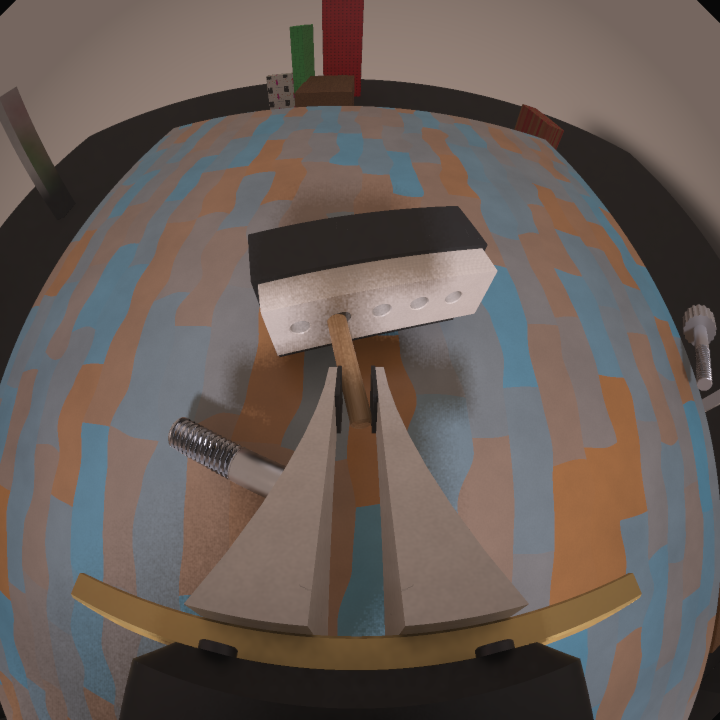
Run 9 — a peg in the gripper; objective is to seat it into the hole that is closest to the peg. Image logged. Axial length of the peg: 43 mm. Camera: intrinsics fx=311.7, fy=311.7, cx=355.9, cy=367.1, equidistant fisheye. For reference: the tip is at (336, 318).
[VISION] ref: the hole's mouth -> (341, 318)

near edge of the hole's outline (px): (340, 313)
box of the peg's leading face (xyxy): [329, 314, 343, 323]
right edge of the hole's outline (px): (351, 316)
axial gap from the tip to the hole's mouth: 0 mm

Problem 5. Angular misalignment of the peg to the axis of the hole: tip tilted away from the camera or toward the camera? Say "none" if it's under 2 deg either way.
away

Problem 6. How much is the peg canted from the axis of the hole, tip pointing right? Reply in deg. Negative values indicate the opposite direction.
+2

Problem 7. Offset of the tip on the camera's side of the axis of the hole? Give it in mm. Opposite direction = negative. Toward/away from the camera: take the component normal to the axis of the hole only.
+2

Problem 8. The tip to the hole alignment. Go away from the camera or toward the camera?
away
